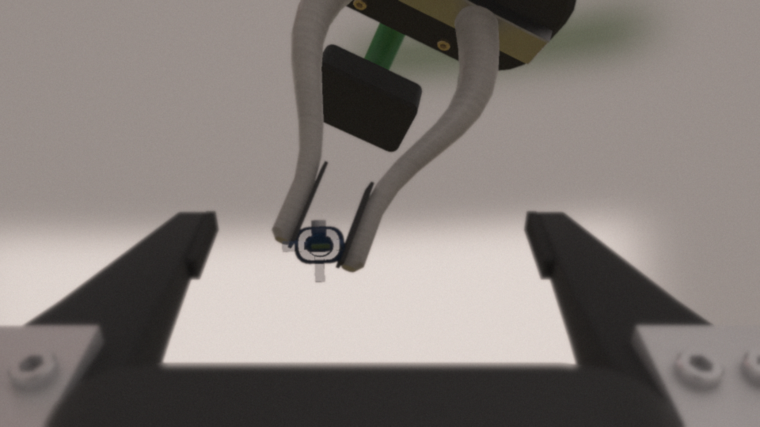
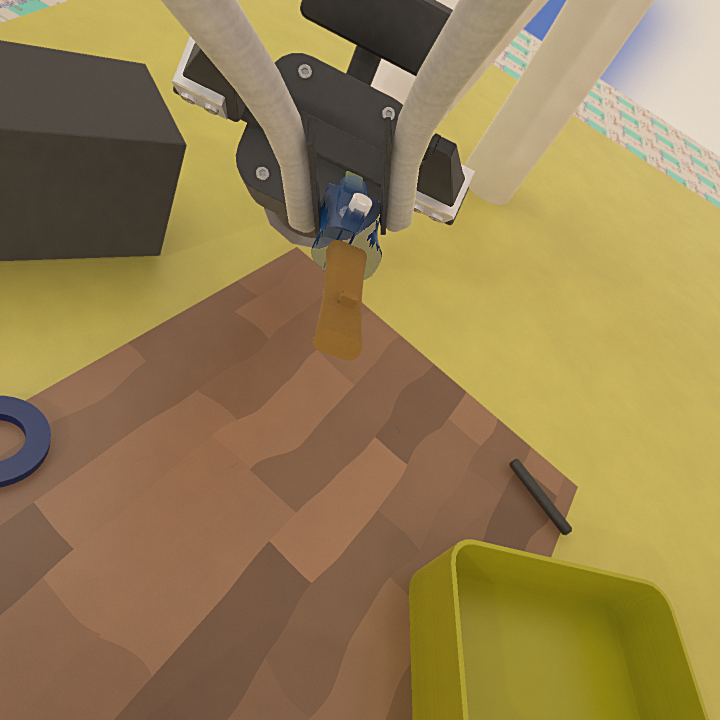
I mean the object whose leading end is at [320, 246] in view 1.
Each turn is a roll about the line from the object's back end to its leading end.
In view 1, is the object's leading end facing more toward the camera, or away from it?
Toward
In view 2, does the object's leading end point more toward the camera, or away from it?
Away
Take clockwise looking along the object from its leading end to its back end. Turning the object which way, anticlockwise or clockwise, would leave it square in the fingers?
Clockwise
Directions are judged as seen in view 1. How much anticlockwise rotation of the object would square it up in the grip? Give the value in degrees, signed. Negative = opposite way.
-25
